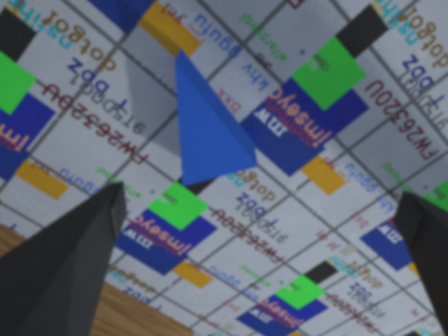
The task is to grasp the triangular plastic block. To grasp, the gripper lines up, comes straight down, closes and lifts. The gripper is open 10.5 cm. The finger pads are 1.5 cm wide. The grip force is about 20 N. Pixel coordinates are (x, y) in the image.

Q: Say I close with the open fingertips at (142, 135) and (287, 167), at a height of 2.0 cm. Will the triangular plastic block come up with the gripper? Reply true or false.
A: true
